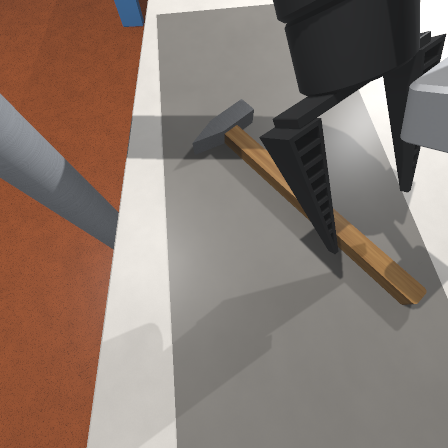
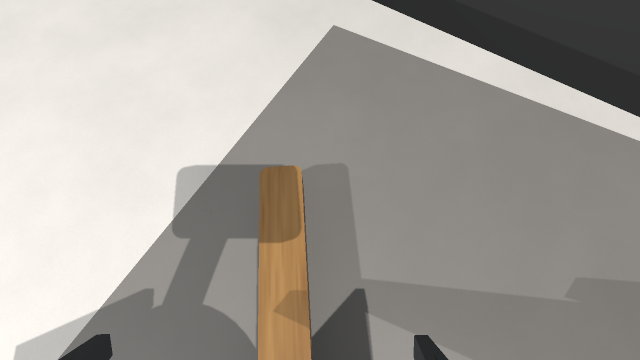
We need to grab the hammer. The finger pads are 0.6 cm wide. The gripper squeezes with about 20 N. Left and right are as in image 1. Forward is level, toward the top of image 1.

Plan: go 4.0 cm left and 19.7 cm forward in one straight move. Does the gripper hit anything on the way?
No
